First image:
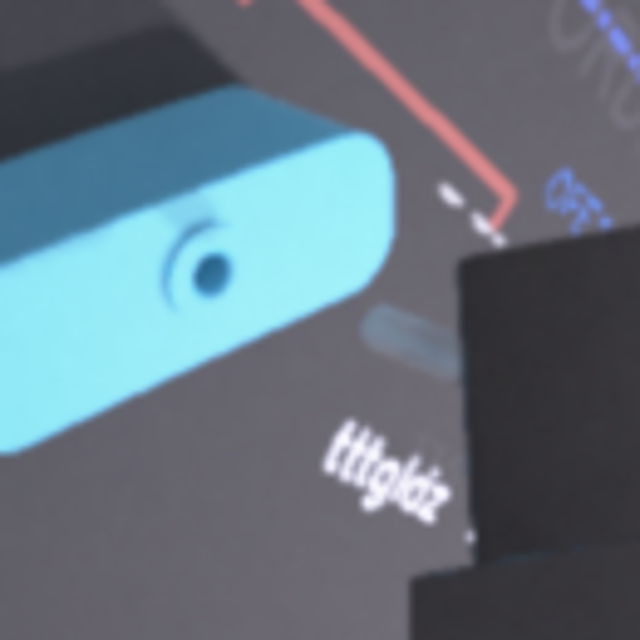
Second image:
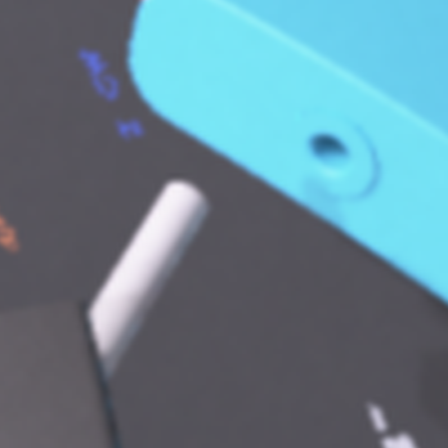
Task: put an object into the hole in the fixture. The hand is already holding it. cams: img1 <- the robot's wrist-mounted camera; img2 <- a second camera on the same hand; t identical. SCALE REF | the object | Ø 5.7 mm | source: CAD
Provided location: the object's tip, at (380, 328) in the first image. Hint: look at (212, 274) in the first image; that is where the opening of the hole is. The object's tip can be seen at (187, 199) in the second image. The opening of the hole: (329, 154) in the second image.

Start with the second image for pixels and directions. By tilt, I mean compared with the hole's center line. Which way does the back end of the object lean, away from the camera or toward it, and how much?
Away from the camera, 10 degrees.

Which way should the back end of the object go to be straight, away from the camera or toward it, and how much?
Toward the camera, 10 degrees.

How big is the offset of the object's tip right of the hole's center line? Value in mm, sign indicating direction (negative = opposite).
-10.0

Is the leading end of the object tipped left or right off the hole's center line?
Left

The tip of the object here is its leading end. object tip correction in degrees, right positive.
10
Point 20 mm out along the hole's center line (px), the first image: (302, 327)
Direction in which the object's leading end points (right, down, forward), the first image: [-0.64, -0.28, 0.71]
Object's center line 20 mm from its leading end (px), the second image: (111, 324)
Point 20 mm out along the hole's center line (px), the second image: (260, 237)
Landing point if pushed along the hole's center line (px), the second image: (275, 105)
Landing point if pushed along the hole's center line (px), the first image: (271, 267)
